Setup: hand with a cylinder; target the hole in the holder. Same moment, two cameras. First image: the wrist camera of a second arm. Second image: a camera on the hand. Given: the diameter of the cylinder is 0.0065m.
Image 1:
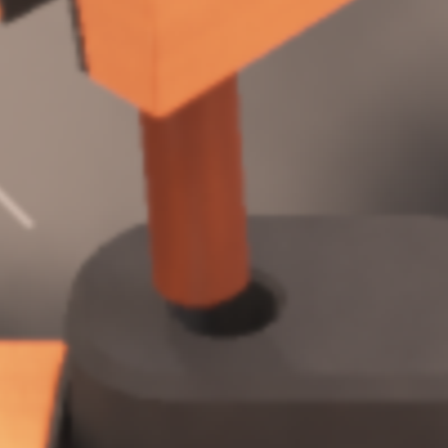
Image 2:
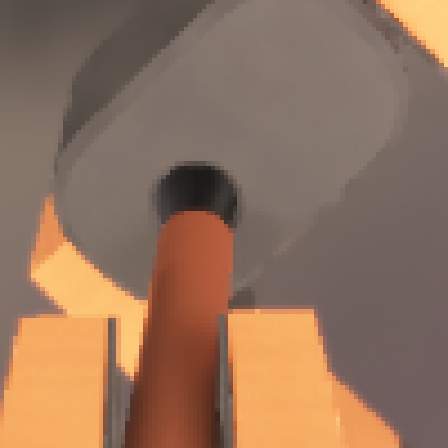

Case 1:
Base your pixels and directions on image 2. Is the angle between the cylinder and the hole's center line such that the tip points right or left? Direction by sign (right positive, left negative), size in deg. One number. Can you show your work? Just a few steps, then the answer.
Tip at (196, 241)
20 mm back along its center line: (180, 365)
If it were straight, that would be at (194, 365)
The difference has a component of 14.7 px left
At about 13.33 px/mm, that's 14.7 / 13.33 = 1.1 mm
Its tail end leans asin(1.1 / 20) = 3° that way, so its tip points right
=> 3
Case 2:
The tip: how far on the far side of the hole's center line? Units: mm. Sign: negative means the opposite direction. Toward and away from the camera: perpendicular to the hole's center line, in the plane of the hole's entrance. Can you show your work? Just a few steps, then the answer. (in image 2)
Image 2: tip at (196, 241), hole at (195, 204)
Image 1: tip at (201, 284), hole at (226, 300)
Let g be the gap along the axis, d the offset away from image 2's camera, and s the offset to the right in image 2
s ≈ 0.1 mm
In image 2 it looks 3.1 mm out along the axis: 0.44 g + 0.9 d = 3.1
In image 1 it looks 1.1 mm out along the axis: 0.8 g - 0.39 d - 0.45 s = 1.1
Solving: g = 2.5 mm, d = 2.2 mm
=> 2.2
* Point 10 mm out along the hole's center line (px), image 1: (223, 177)
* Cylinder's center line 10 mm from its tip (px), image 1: (192, 155)
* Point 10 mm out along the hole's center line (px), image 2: (194, 259)
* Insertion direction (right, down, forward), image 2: [0.00, -0.27, 0.96]
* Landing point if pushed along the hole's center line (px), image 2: (196, 227)
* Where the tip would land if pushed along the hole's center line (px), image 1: (202, 314)
